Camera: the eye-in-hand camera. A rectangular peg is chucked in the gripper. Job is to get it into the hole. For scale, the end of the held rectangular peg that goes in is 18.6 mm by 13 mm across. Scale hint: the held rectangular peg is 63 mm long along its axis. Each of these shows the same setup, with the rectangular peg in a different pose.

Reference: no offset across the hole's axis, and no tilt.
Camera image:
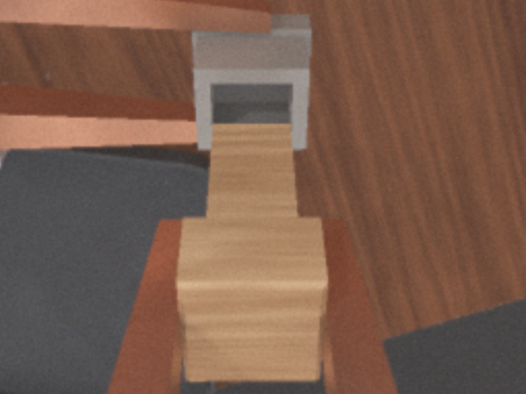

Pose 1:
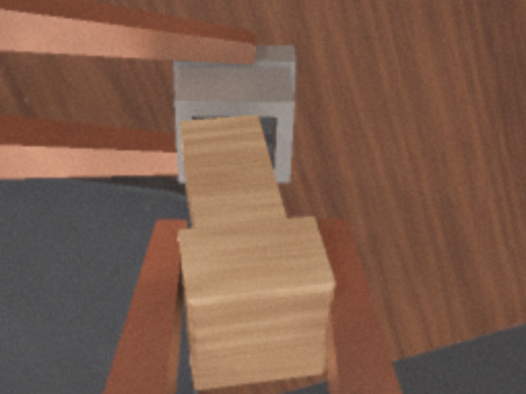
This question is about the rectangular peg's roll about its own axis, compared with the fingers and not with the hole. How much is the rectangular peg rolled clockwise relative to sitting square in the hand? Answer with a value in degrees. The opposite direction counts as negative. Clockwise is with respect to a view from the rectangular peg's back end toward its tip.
+0.4
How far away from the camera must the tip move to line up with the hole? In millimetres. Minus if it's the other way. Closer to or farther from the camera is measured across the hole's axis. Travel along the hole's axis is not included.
+5
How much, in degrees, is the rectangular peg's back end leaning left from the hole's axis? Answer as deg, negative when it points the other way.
-8.1
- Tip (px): (219, 140)

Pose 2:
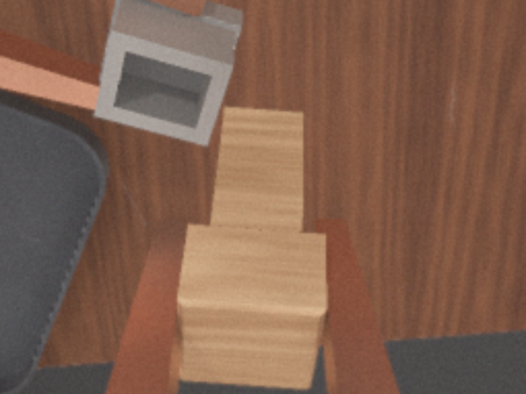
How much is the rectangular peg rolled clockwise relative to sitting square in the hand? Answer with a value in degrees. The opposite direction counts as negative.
+3.4
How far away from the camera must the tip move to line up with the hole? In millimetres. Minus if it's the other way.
-3
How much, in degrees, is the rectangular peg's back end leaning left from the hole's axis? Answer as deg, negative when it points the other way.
+2.3
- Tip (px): (262, 131)

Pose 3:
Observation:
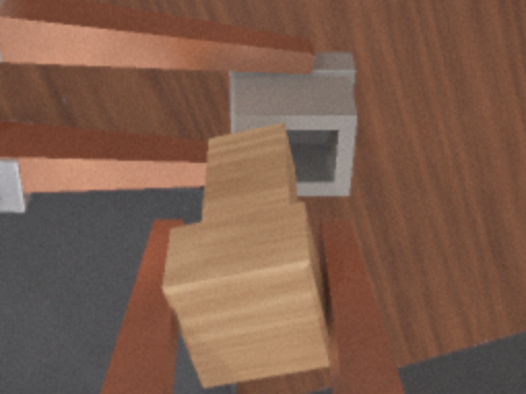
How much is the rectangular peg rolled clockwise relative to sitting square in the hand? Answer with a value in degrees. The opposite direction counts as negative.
-13.5
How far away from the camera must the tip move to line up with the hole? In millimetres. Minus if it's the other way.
+2
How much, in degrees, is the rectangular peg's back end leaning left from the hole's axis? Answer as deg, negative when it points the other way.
-0.1
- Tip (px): (252, 153)

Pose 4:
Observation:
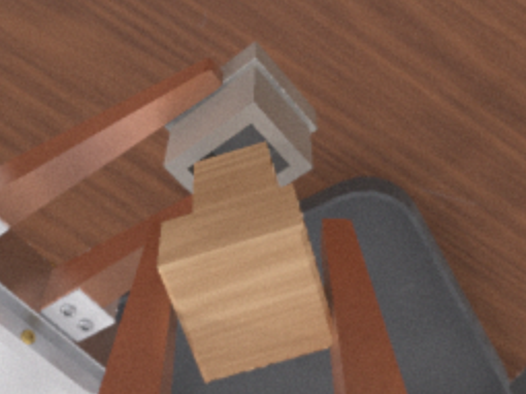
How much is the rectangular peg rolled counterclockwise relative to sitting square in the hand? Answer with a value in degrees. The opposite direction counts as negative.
+16.5
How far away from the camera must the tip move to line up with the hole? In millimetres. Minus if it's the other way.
0
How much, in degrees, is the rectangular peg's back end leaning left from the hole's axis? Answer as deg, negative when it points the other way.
-3.5
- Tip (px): (237, 175)

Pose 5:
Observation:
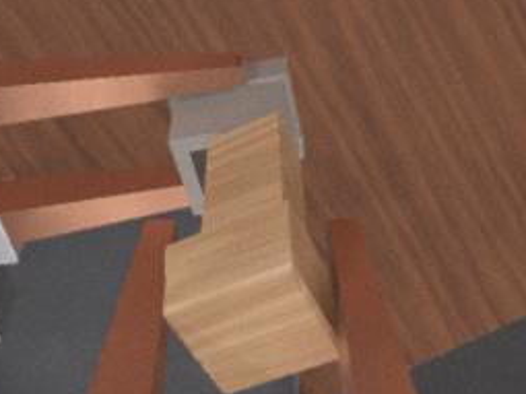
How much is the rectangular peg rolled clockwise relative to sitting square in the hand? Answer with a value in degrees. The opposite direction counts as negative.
-25.9
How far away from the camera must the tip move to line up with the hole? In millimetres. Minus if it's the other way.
+9
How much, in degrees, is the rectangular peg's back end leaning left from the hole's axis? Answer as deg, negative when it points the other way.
0.0
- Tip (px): (254, 147)

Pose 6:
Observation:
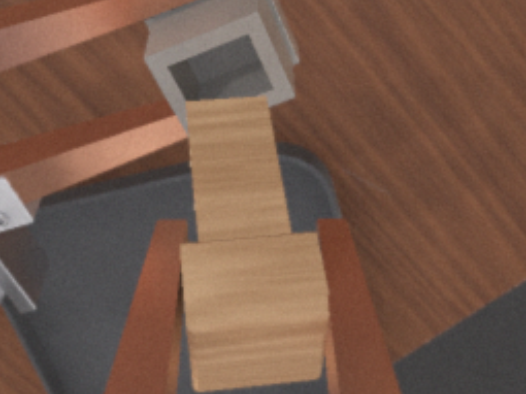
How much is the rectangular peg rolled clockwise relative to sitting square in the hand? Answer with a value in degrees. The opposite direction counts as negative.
+0.8
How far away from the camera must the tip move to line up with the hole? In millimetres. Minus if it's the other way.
-5
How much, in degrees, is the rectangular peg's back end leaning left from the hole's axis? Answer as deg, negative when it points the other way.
-7.6
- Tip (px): (226, 118)

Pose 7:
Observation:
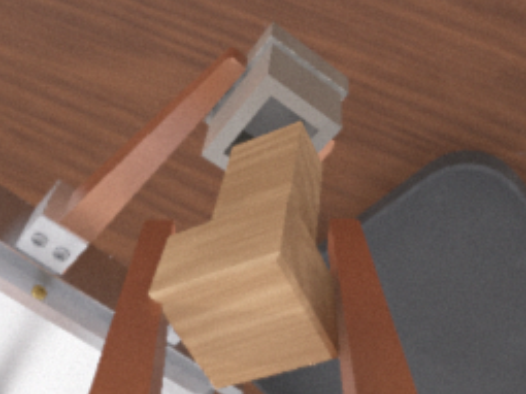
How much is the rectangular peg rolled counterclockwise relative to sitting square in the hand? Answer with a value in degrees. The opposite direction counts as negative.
+26.3
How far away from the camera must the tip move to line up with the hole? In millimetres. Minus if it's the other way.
+3
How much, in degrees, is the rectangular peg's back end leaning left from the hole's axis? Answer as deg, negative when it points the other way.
+2.4
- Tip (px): (277, 155)
